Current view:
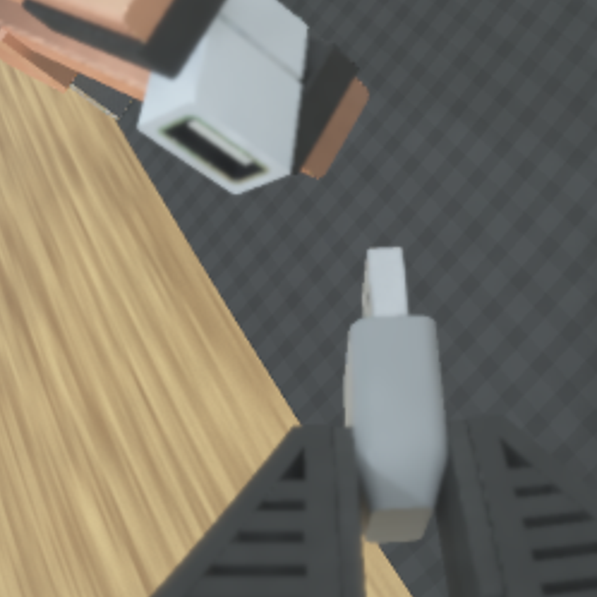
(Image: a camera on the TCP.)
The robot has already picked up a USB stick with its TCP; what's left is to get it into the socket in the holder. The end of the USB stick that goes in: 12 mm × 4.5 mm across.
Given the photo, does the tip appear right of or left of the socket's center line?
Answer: Right

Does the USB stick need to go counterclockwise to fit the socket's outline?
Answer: Yes

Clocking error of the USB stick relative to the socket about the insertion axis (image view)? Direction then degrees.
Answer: CW 40 deg

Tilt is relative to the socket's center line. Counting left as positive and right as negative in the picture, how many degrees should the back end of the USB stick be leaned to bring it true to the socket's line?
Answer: 7°

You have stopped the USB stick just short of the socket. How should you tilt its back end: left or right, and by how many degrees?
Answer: Left, 7°

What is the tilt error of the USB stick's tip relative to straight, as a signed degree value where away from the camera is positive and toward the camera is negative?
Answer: +6°

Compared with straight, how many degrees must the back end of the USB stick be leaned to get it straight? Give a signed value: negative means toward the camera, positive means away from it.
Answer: +6°

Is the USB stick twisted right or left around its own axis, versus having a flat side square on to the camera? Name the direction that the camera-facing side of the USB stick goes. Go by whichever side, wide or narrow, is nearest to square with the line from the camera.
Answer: Right

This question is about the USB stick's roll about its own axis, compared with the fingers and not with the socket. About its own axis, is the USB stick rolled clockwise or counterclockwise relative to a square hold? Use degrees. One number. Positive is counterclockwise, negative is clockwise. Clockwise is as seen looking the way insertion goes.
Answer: 0

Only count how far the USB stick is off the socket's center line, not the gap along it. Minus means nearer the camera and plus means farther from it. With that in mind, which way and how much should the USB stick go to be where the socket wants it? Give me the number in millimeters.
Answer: -22.6 mm

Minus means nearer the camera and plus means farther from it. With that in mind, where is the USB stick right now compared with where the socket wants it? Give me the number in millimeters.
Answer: +22.6 mm

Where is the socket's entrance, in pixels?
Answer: (214, 150)

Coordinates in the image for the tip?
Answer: (381, 272)

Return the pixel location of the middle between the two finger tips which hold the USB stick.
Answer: (395, 467)

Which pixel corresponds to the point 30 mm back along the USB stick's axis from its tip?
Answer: (395, 482)

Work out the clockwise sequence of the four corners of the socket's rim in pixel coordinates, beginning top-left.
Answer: (160, 130), (191, 116), (267, 170), (235, 182)

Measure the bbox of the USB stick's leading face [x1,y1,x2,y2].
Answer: [361, 245, 402, 297]

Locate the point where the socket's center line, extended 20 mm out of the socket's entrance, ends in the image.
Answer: (184, 305)

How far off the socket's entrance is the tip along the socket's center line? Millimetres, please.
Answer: 1.6 mm

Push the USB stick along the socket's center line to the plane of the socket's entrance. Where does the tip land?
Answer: (382, 261)
